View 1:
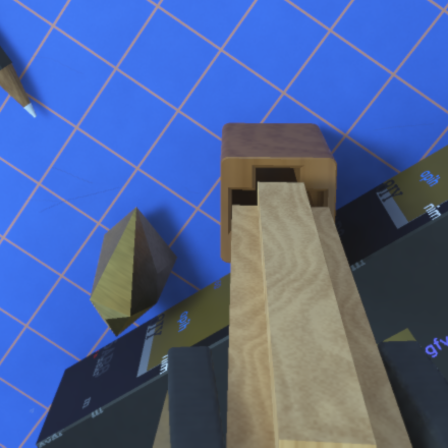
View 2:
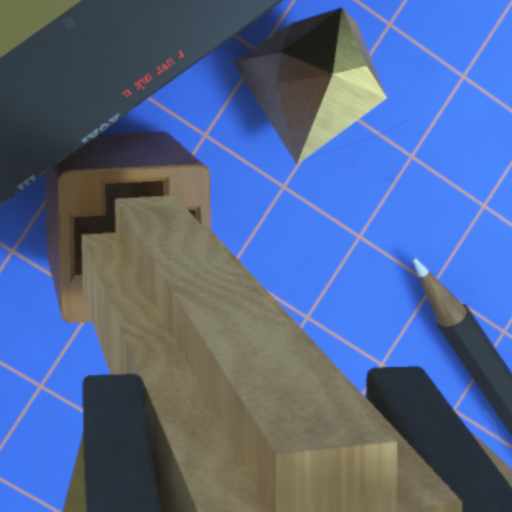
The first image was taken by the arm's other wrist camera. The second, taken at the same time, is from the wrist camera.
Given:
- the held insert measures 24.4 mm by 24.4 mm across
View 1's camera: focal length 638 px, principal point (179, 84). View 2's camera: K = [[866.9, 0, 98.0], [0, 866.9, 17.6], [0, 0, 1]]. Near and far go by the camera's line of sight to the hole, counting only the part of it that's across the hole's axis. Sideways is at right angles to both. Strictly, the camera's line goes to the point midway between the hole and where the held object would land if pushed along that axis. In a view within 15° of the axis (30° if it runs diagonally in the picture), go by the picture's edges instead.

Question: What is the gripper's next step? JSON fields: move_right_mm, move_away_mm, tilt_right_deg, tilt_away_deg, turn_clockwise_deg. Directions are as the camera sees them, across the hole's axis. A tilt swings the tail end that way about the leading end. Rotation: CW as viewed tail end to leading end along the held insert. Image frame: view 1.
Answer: {"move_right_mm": 0.1, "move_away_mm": 0.0, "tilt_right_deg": 1, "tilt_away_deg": 0, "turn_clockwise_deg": 0}
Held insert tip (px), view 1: (279, 227)
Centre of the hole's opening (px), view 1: (277, 212)
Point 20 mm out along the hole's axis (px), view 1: (283, 245)
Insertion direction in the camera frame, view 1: [0.08, -0.21, 0.98]
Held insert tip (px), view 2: (145, 260)
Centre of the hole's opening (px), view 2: (136, 244)
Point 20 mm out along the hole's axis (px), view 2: (156, 279)
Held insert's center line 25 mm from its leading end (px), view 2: (177, 312)
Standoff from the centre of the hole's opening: 9.7 mm
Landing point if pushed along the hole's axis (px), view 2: (136, 244)
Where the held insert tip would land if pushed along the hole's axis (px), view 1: (277, 212)
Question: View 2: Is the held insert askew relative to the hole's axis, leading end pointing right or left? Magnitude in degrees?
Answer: Left, 1°
